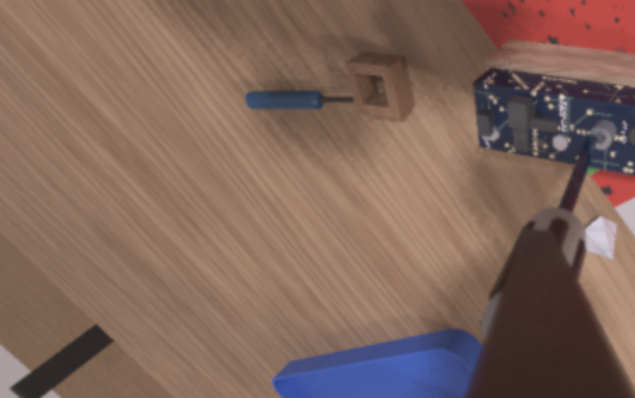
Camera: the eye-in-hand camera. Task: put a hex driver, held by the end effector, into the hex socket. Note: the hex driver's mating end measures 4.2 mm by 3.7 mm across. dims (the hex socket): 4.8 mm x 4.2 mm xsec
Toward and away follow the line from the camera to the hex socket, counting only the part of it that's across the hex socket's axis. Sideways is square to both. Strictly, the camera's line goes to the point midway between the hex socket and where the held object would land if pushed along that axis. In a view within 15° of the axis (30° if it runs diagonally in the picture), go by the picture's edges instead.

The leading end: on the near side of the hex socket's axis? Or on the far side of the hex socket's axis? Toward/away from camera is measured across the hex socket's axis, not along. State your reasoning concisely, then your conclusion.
Leading end at (591, 139), hex socket at (599, 138)
Gap along the axis ≈ 1.3 mm
Pushed straight in, it lands at (593, 137)
Its miss has a component of 3.2 px to the far side
Scale that way ≈ 2.52 px/mm
Offset = 3.2 / 2.52 = 1.3 mm
Answer: far side
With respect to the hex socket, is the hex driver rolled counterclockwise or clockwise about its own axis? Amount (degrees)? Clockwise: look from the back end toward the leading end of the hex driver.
Can't tell exactly from this view: somewhere between 56 deg clockwise and 19 deg clockwise. I'd look again from closer, or from another side.
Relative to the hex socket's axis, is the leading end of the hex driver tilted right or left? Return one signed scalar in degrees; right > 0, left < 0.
-5
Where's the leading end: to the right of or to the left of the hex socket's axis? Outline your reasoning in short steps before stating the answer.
Leading end at (591, 139), hex socket at (599, 138)
Gap along the axis ≈ 1.3 mm
Pushed straight in, it lands at (593, 137)
Its miss has a component of 5.9 px left
Scale that way ≈ 2.89 px/mm
Offset = 5.9 / 2.89 = 2.0 mm
Answer: left
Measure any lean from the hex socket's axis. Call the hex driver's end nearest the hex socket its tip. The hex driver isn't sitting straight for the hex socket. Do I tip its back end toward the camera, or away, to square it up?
Away
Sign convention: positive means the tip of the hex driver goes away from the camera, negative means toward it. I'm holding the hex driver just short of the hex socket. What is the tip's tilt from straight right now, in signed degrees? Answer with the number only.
17
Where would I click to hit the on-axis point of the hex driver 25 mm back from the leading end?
(583, 161)
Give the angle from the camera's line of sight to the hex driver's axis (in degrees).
17
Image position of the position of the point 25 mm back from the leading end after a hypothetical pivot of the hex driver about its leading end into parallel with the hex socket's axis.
(565, 173)
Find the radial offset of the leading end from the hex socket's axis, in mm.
2.4
